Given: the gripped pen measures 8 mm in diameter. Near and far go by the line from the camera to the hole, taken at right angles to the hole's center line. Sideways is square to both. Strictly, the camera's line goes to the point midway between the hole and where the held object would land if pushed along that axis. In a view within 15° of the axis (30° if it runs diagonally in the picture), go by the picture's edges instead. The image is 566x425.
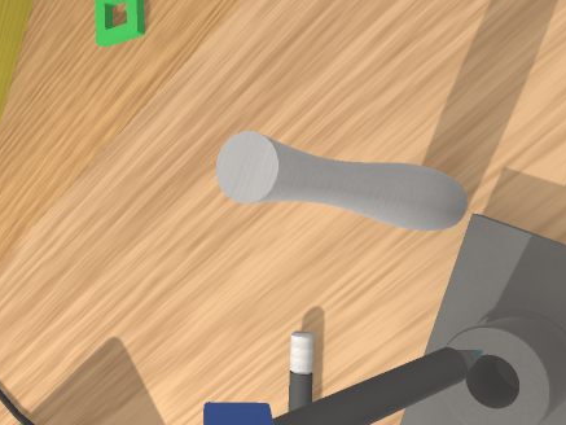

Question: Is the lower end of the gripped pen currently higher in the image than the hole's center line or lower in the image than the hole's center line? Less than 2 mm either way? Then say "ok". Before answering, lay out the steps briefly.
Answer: Leading end at (481, 351), hole at (492, 381)
Gap along the axis ≈ 9.6 mm
Pushed straight in, it lands at (491, 347)
Its miss has a component of 30.9 px toward the top of the picture
Scale that way ≈ 4.53 px/mm
Offset = 30.9 / 4.53 = 6.8 mm
Final answer: higher

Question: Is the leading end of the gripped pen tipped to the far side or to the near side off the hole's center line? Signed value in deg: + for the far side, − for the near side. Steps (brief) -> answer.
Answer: If it were straight, the gripped pen would be seen about 16° from end-on
It's seen about 38° from end-on
Its back end leans 38 - 16 = 22° to the far side, so its leading end points to the near side
Final answer: -22
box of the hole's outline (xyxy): [465, 354, 519, 408]
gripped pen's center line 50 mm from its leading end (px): (336, 416)
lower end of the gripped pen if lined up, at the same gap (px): (481, 387)
